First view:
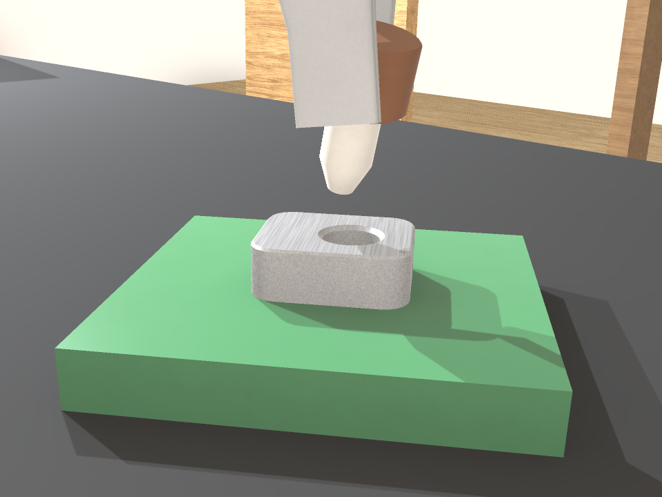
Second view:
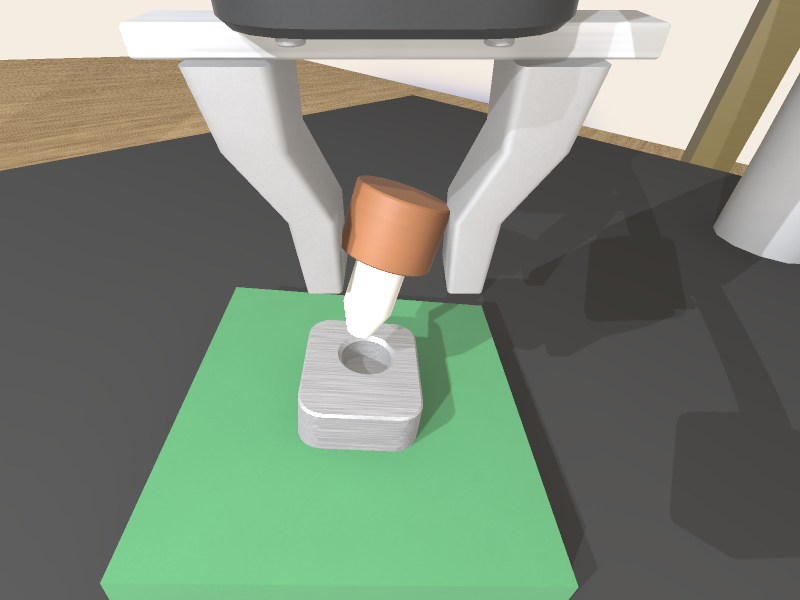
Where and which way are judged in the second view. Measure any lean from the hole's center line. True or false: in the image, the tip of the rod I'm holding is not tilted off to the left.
False
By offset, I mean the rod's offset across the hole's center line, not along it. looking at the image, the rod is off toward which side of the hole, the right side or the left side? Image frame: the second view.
the left side
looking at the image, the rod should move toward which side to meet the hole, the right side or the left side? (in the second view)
the right side
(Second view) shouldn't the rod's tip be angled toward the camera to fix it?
no
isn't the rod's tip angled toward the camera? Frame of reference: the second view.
yes
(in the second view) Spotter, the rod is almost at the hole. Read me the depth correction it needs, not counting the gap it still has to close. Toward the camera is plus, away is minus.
-4 mm
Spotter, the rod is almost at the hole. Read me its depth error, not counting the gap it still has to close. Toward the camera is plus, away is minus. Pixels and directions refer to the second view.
+4 mm
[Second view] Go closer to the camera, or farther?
Farther.
